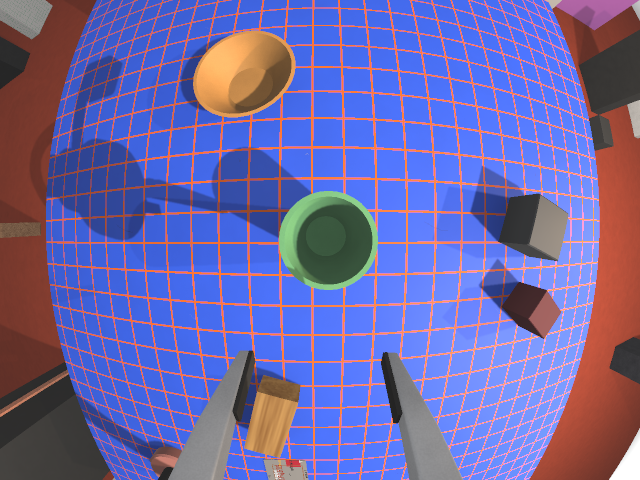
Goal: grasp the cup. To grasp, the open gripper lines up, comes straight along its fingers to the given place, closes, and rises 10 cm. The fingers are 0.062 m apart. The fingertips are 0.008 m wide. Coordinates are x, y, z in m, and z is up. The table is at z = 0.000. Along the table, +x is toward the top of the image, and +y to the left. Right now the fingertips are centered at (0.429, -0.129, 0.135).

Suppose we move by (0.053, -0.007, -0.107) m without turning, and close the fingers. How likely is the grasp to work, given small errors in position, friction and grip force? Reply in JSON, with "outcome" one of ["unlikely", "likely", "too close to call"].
{"outcome": "likely"}

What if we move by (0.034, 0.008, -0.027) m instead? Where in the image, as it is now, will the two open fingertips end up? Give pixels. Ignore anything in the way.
(248, 278) and (361, 281)

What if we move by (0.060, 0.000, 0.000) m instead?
(249, 233) and (387, 235)

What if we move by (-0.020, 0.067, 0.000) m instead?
(147, 373) and (247, 390)

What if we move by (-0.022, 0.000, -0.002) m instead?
(258, 390) and (377, 392)

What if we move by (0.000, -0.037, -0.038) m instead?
(328, 329) and (424, 326)

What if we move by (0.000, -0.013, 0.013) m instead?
(276, 370) and (414, 367)

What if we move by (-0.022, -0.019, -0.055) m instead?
(301, 349) and (389, 348)

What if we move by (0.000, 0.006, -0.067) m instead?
(267, 314) and (354, 315)
